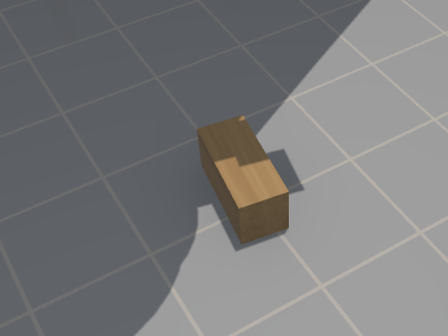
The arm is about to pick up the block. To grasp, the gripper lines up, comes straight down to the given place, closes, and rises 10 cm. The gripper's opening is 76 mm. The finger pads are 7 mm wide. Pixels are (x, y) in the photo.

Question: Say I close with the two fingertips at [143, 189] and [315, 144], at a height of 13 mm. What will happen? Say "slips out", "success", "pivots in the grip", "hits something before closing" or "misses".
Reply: success
